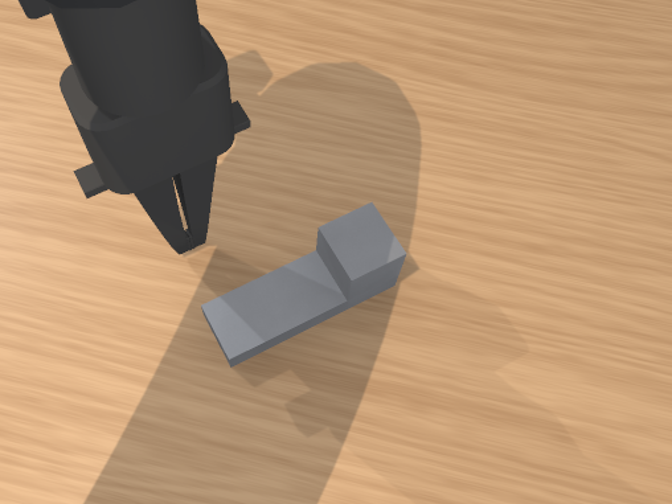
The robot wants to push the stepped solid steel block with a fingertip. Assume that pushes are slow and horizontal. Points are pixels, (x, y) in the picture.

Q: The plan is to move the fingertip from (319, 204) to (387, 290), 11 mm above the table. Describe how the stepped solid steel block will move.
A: It slides, and turns clockwise by about 35° (seen from above).
